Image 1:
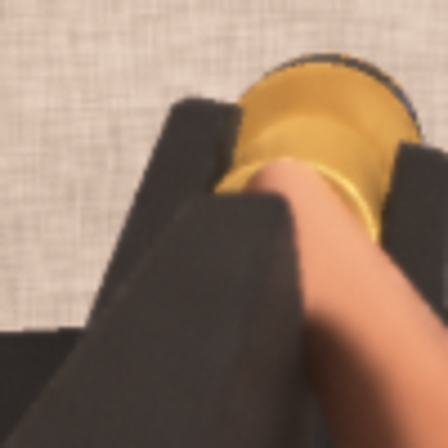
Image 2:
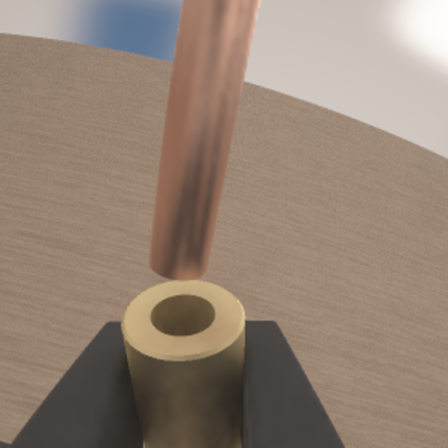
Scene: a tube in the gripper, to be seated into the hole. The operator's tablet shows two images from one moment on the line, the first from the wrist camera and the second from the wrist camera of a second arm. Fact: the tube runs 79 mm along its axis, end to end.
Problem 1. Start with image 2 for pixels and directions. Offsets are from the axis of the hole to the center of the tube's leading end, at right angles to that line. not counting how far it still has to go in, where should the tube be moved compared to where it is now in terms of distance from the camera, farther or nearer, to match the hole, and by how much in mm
nearer, 4.2 mm

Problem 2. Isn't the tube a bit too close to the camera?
No

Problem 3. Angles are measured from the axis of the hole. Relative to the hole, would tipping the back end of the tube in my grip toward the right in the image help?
No
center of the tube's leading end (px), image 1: [285, 205]
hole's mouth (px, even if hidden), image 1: [285, 249]
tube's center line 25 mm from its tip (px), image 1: [327, 275]
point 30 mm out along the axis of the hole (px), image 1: [247, 345]
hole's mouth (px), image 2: [182, 314]
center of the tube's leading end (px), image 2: [178, 263]
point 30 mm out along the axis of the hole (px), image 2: [166, 46]
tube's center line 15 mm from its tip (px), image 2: [196, 142]
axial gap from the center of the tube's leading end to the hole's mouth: 4.2 mm
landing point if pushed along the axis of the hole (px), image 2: [180, 292]
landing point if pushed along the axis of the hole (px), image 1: [289, 196]
